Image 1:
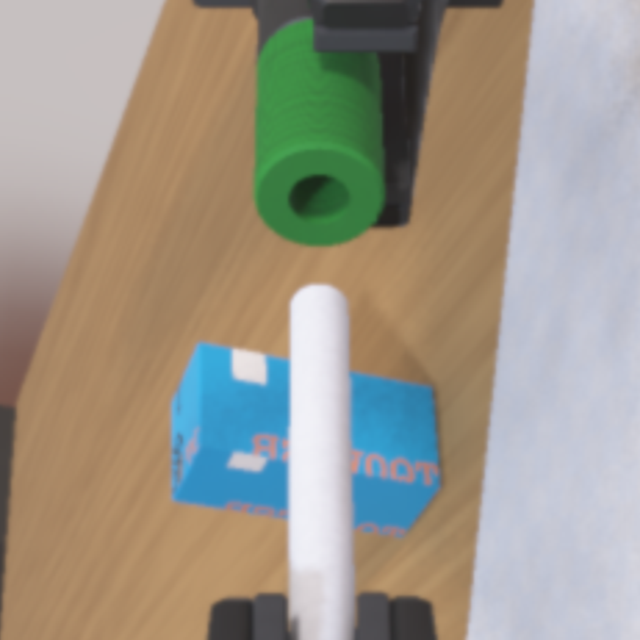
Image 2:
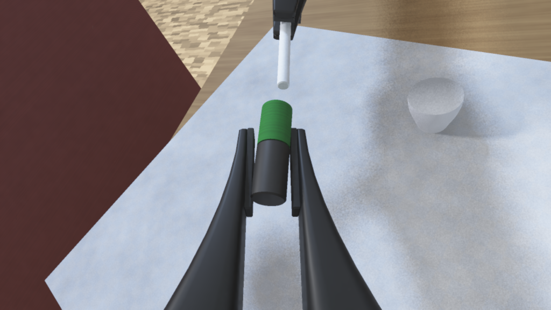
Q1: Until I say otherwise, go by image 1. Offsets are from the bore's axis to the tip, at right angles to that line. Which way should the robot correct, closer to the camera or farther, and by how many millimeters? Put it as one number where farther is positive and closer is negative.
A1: -1.5 mm
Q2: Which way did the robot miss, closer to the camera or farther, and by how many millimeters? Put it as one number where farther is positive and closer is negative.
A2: +1.5 mm
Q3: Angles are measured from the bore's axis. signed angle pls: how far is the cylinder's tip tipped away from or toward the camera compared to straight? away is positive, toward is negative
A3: +2°
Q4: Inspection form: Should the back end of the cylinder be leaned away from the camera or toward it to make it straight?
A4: The back end should be leaned 2° away from the camera.
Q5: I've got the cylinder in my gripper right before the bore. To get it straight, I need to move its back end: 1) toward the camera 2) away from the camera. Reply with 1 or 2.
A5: 2
